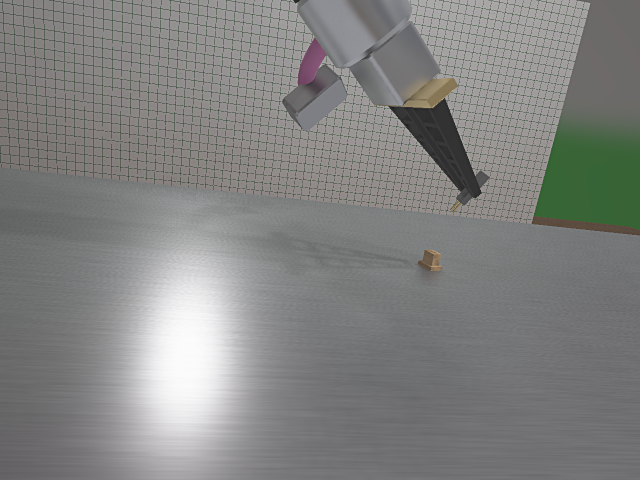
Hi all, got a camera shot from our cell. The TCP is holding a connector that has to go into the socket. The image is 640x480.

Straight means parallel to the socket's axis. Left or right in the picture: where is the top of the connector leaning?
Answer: Right

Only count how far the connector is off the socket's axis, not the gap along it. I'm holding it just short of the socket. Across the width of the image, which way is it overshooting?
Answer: To the right.
